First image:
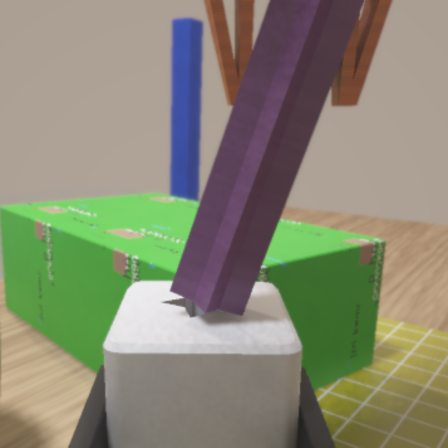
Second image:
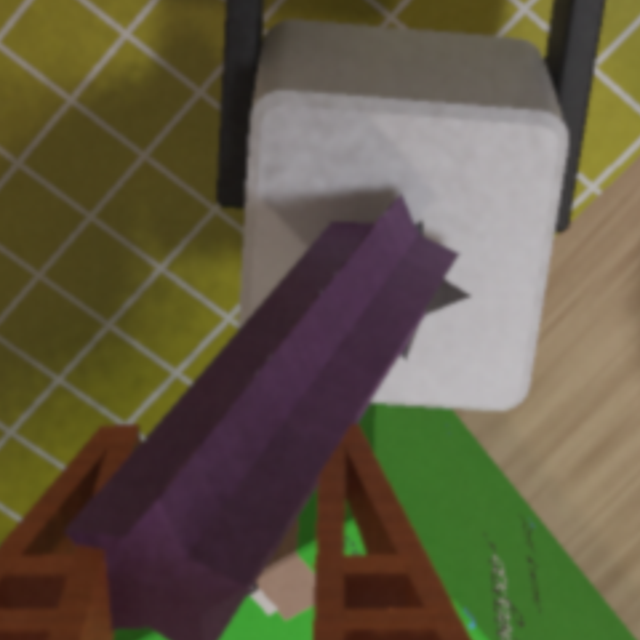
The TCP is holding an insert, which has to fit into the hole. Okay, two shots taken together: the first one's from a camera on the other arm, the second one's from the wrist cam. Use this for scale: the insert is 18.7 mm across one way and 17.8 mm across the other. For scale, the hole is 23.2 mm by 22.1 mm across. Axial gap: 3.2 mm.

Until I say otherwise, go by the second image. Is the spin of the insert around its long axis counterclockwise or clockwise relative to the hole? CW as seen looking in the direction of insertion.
counterclockwise
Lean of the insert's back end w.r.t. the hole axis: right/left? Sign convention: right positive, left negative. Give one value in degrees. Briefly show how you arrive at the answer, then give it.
Tip at (393, 256)
50 mm back along its center line: (259, 439)
If it were straight, that would be at (404, 466)
The difference has a component of 144.0 px left
At about 9.11 px/mm, that's 144.0 / 9.11 = 15.8 mm
Its back end leans asin(15.8 / 50) = 18° that way, so its tip points right
Final answer: -18
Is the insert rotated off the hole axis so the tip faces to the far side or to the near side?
far side
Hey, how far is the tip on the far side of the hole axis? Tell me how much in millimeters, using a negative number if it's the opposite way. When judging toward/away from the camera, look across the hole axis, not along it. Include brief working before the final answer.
The second image: tip at (393, 256), hole at (387, 289)
The first image: tip at (206, 299), hole at (205, 302)
Let g be the gap along the axis, d the offset away from the second image's camera, and s the offset to the right in the second image
s ≈ 0.9 mm
In the second image it looks -4.6 mm out along the axis: 0.48 g + 0.88 d = -4.6
In the first image it looks 0.7 mm out along the axis: 0.95 g + 0.32 d - 0.05 s = 0.7
Solving: g = 3.1 mm, d = -6.9 mm
Final answer: -6.9
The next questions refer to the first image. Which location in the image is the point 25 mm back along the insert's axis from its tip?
(241, 204)
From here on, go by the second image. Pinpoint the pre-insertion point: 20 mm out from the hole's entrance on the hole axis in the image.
(391, 363)
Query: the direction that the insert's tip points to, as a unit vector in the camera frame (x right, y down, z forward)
[0.31, -0.39, 0.87]
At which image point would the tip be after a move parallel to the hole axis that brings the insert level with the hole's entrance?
(392, 246)
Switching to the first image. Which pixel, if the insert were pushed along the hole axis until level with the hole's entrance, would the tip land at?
(206, 311)
